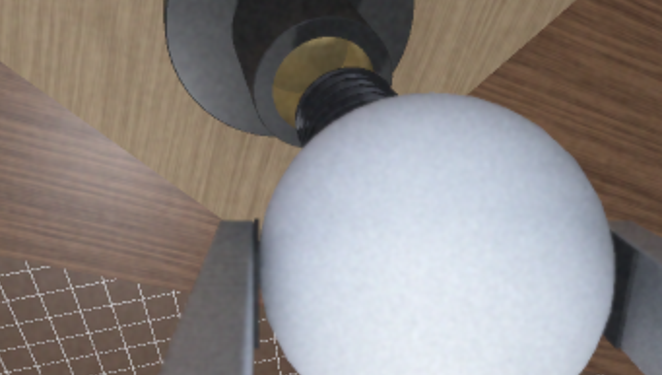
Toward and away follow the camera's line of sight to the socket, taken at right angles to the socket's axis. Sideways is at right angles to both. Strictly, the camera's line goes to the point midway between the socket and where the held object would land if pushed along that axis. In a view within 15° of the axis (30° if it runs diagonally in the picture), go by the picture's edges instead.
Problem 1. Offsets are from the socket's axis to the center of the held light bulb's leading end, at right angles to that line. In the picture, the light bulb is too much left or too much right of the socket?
Too much right
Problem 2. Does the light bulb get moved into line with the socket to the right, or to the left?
left
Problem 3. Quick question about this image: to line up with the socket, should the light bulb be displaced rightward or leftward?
It should be displaced leftward.
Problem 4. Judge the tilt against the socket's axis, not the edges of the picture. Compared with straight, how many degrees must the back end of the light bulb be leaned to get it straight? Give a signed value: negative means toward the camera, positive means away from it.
+2°
